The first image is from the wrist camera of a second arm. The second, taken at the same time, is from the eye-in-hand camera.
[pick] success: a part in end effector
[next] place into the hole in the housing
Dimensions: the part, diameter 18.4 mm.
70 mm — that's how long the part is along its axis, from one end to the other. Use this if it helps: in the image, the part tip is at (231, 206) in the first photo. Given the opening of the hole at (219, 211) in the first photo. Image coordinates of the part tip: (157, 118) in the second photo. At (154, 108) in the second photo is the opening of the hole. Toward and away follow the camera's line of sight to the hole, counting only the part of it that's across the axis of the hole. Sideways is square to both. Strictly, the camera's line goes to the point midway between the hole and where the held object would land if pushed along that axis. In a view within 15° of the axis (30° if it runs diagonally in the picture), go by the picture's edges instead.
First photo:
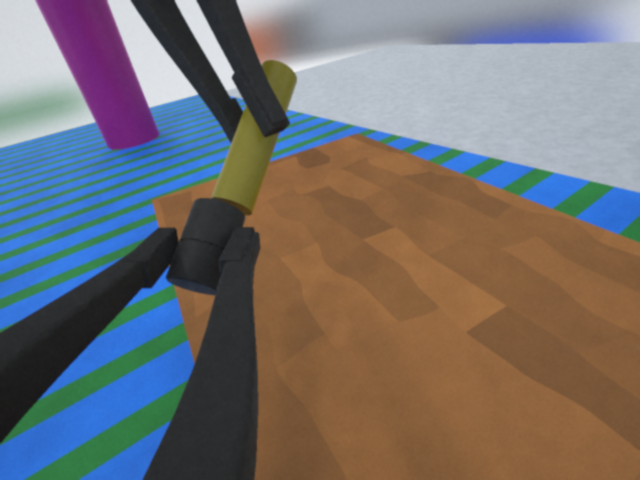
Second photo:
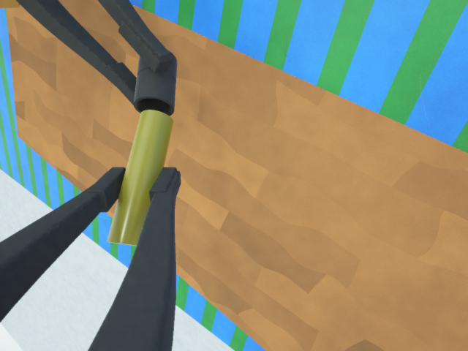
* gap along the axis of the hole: 4.4 mm
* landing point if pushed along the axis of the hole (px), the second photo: (157, 112)
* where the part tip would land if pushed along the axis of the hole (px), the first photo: (228, 215)
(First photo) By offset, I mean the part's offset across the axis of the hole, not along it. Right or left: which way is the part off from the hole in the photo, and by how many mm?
Right, 3.9 mm
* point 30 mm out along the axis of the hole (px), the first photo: (239, 152)
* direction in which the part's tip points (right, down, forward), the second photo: [0.12, -0.94, 0.31]
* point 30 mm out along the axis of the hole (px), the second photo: (149, 158)
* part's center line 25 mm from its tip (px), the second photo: (147, 159)
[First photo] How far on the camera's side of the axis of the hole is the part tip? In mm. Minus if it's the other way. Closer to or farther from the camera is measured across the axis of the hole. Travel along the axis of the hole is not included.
-1.8
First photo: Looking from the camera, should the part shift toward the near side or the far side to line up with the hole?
Near side
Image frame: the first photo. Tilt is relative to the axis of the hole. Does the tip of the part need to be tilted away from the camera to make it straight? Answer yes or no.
no
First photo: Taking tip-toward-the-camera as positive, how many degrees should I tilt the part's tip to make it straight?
7 degrees
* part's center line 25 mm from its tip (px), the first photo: (249, 156)
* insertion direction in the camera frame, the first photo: [-0.20, 0.91, -0.37]
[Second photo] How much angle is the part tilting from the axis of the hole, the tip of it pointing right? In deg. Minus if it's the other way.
+7
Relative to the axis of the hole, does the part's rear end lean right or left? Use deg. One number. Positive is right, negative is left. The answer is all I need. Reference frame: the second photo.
-7
